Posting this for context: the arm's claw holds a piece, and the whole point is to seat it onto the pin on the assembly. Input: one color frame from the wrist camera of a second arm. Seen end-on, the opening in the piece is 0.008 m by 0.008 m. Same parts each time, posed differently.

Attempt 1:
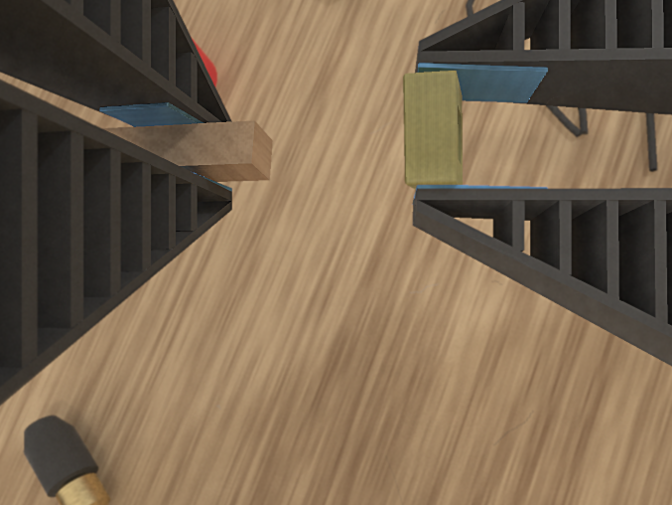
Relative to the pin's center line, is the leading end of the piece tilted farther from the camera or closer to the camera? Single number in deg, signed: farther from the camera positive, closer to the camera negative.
0
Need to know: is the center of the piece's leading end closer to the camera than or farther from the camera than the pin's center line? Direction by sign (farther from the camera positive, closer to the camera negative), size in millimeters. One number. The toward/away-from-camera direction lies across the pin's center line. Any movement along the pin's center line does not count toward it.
-0.7

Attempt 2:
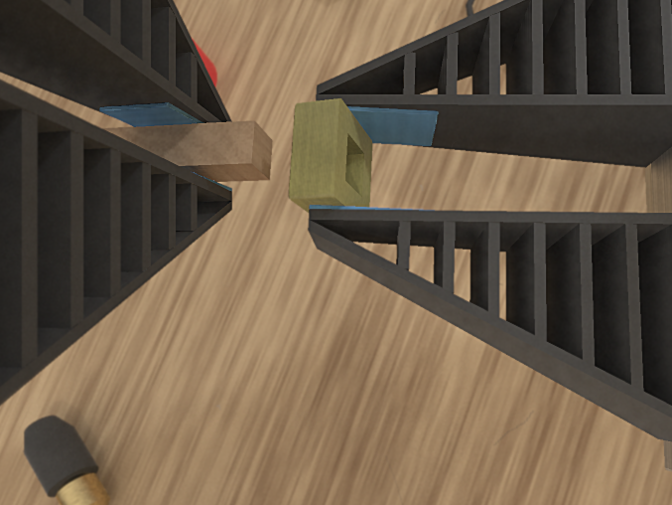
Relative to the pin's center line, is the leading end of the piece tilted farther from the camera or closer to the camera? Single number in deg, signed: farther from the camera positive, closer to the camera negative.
6

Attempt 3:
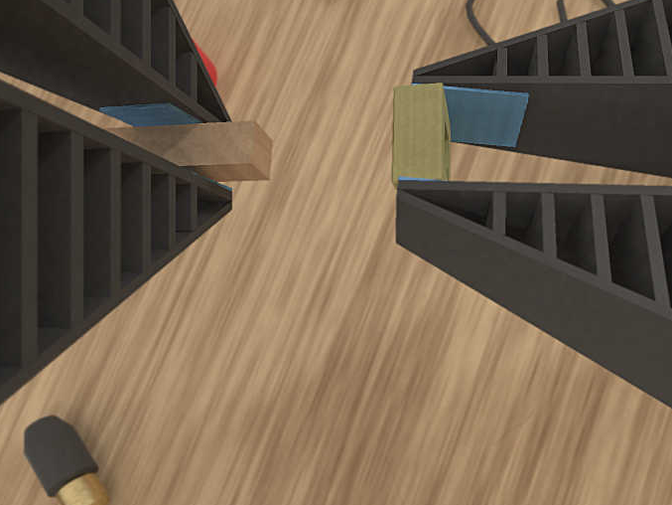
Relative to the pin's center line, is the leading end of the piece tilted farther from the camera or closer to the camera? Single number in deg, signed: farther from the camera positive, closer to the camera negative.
0
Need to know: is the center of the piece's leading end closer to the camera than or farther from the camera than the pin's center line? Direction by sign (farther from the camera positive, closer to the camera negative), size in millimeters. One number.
2.5

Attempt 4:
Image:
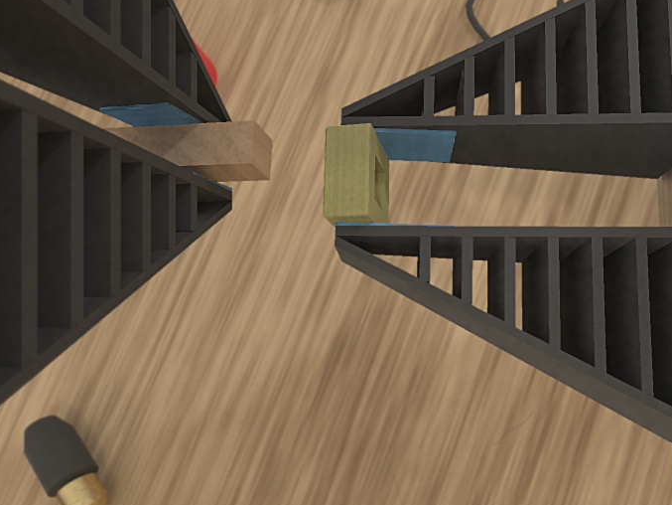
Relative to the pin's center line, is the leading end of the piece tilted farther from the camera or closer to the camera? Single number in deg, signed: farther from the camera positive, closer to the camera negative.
0
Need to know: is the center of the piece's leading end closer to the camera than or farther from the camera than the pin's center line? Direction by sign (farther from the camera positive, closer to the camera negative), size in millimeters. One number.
5.4
